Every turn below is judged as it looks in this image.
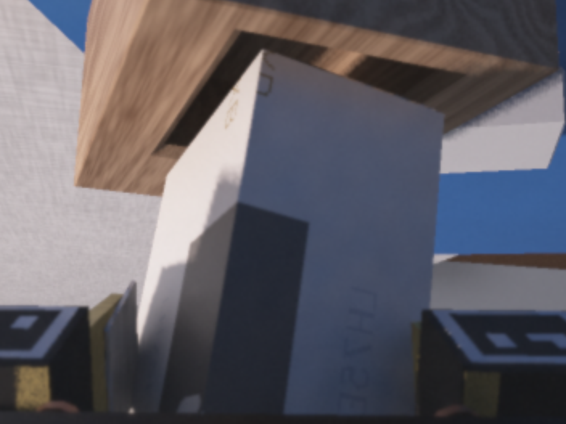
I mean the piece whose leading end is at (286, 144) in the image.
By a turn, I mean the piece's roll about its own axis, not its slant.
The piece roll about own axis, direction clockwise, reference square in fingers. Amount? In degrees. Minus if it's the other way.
21.2
